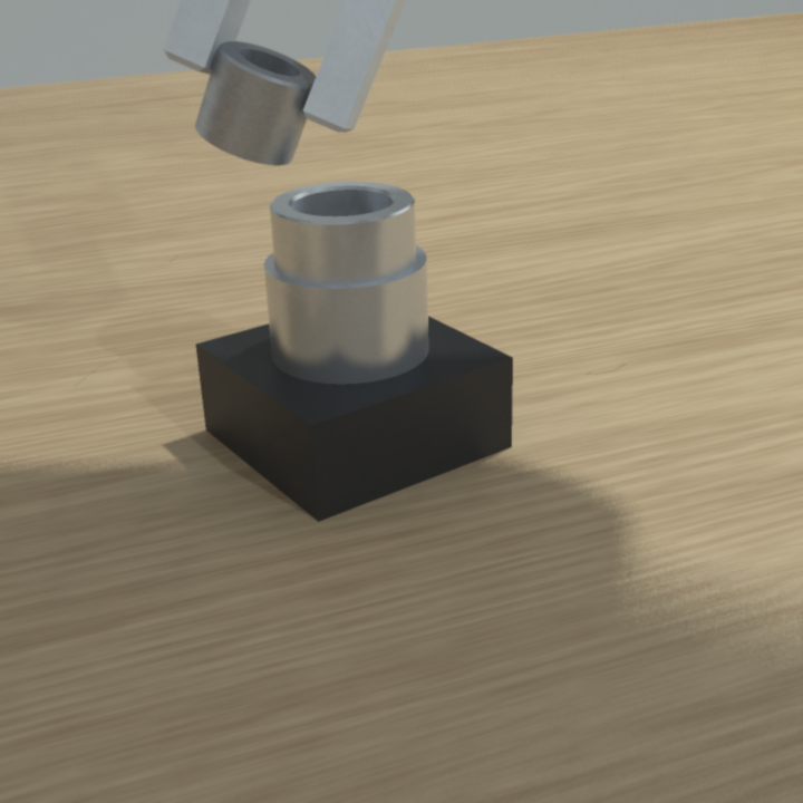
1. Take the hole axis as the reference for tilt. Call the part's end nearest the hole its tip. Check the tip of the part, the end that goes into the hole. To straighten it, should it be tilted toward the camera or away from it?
Toward the camera
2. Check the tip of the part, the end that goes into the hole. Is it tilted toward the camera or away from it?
Away from it
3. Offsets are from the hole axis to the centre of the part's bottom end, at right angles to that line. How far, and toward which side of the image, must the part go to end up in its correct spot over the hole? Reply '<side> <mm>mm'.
right 17.2mm
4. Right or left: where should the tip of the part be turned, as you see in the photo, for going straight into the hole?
right
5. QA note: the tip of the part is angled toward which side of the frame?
Left
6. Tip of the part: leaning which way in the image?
Left
